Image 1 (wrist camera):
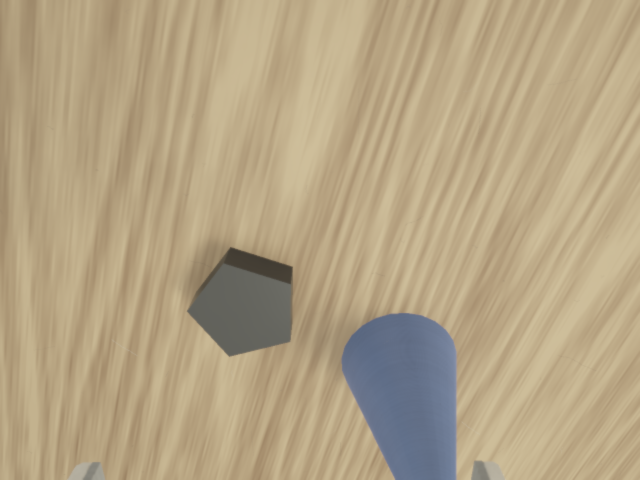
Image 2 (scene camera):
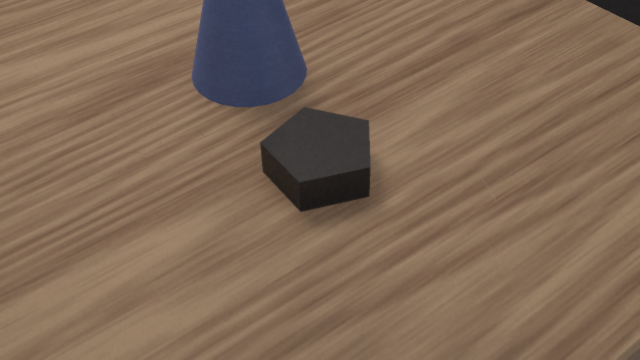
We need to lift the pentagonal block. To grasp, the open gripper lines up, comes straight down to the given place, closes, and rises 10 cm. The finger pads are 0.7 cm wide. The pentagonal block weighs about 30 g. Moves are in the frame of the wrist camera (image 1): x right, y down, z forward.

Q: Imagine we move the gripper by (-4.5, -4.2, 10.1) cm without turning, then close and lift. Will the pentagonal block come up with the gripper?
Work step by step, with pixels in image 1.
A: Open fingertips: (106, 286) and (315, 285)
Their height above the table: 0.7 cm
Way in: clear.
The fingers overlap it by 1.2 cm from their tips.
Width at the pads: 4.2 cm
Once gripped, the pads press on it about 20° from head-on.
Weight: about 30 g
Center of mass: (246, 302), 0.9 cm horizontally from the middle of where it's gripped
The pads can hold that.
Answer: Yes

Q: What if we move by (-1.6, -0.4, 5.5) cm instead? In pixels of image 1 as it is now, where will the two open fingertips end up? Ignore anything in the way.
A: (126, 393) and (387, 391)

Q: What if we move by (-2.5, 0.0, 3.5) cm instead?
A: (78, 422) and (370, 421)

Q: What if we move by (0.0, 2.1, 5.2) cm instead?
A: (164, 458) and (428, 458)

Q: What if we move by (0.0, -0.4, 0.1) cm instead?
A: (105, 455) and (470, 454)

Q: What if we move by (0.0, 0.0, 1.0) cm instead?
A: (118, 454) and (461, 452)
